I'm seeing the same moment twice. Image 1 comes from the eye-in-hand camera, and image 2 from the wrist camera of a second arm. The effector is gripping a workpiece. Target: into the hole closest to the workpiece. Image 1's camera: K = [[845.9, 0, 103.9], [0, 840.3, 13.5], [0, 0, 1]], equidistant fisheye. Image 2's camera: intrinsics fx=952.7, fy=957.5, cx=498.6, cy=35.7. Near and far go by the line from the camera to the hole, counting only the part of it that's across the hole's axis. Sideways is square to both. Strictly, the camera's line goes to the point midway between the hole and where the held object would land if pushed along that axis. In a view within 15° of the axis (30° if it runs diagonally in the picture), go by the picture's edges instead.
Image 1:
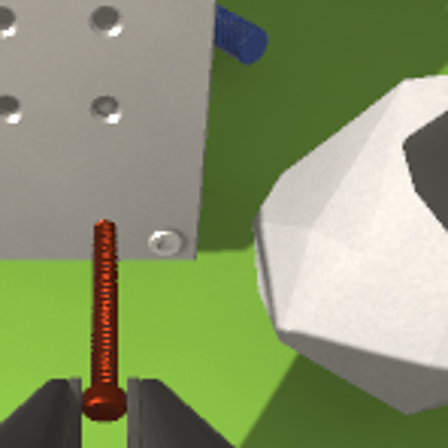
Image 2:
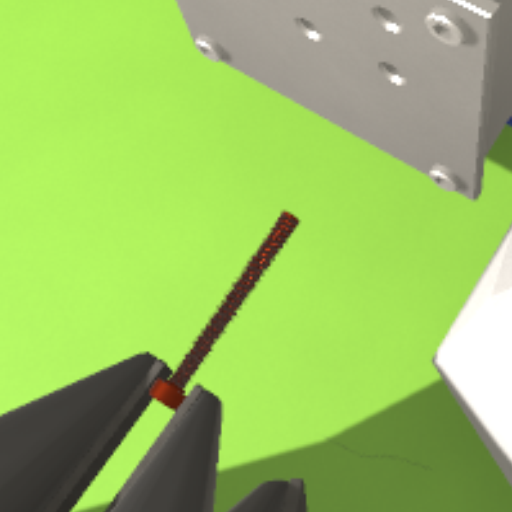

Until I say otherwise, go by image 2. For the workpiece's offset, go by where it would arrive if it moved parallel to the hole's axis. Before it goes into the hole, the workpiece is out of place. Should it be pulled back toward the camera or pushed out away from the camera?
Pulled back
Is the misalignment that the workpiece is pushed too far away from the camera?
Yes
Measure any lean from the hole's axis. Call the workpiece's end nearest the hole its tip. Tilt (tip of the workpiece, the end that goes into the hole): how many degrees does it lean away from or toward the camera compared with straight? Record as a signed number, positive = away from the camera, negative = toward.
-3.7°
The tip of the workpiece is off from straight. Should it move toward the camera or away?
away
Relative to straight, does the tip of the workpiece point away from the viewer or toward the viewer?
toward
